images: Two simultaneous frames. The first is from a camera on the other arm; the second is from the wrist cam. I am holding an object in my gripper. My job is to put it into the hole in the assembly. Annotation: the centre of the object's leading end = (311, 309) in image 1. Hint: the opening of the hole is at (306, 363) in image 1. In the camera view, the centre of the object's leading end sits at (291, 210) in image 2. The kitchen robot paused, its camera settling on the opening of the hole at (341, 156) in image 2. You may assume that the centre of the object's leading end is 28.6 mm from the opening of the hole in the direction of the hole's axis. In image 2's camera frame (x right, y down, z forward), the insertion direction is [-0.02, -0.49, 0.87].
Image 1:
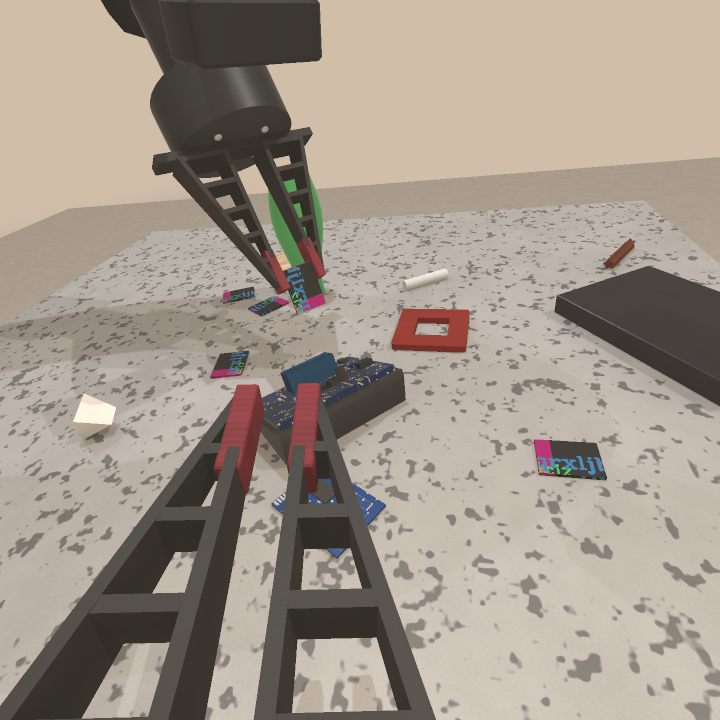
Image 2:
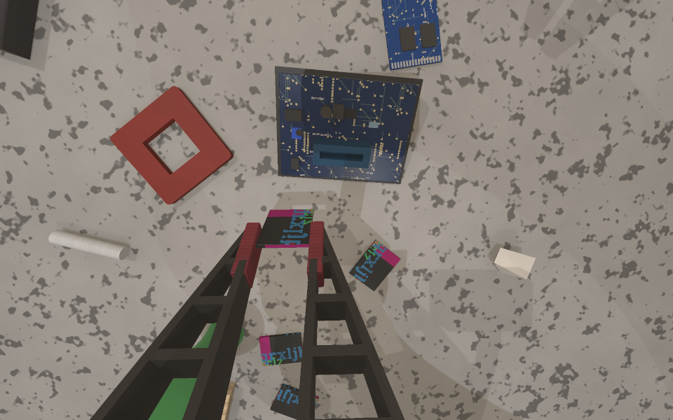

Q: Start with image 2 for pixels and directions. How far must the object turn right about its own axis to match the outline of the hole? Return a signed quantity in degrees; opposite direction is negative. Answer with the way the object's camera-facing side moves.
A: 5
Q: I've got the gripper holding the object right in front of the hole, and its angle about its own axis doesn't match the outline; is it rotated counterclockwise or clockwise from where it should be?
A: It's rotated 5° counterclockwise from where it should be.
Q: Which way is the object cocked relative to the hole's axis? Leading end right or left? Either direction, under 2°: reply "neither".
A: neither
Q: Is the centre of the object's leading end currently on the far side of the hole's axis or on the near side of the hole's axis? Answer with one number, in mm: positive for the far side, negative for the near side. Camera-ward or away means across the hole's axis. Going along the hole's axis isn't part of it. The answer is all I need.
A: 25.3
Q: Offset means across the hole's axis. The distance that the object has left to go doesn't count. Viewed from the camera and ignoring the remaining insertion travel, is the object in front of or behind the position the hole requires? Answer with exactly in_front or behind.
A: behind
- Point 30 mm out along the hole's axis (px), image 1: (290, 321)
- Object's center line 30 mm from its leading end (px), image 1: (297, 268)
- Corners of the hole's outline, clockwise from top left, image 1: (287, 370), (321, 354), (324, 355), (290, 371)
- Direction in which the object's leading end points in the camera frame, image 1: [0.31, 0.91, 0.28]
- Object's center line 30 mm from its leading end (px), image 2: (283, 243)
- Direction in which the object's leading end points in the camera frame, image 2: [-0.02, -0.49, 0.87]
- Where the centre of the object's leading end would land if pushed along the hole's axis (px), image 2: (297, 189)
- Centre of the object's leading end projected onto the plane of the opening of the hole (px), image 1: (325, 345)
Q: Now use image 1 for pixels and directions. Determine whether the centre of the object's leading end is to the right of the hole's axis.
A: Yes
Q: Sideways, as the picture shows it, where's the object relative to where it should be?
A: Too far right
